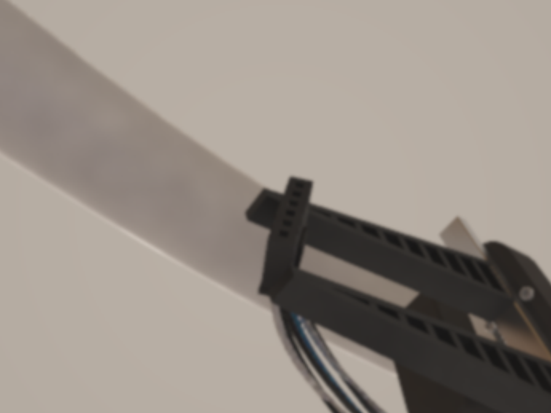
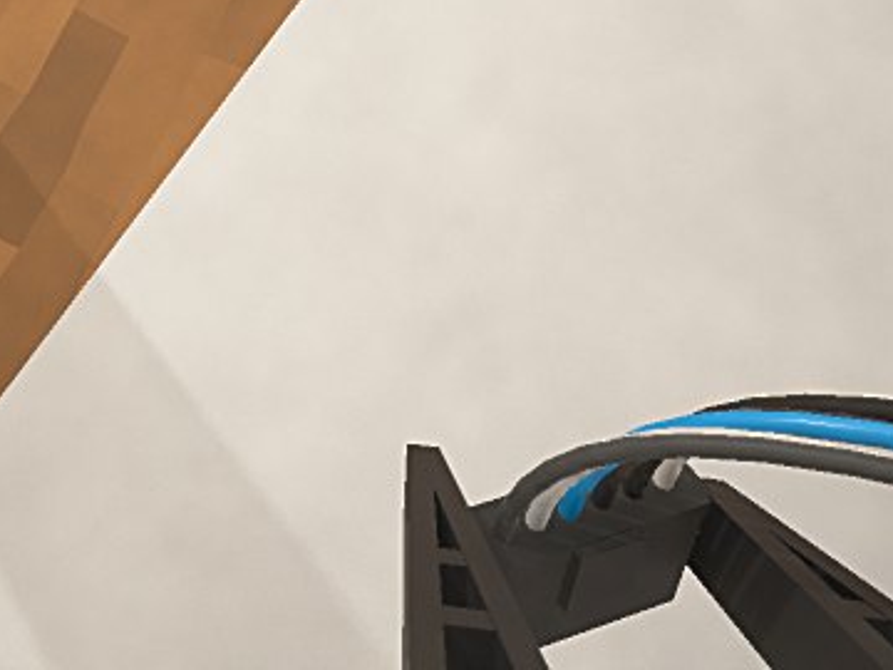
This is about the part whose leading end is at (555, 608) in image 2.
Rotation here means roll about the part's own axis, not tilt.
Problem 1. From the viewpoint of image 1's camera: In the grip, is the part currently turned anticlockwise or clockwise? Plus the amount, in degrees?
clockwise, 24.6°
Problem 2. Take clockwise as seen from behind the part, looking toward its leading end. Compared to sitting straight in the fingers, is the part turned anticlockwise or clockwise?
anticlockwise
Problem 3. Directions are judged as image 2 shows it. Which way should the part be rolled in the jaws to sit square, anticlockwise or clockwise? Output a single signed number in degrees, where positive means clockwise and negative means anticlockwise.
24.6
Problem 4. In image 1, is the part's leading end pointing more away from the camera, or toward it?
toward
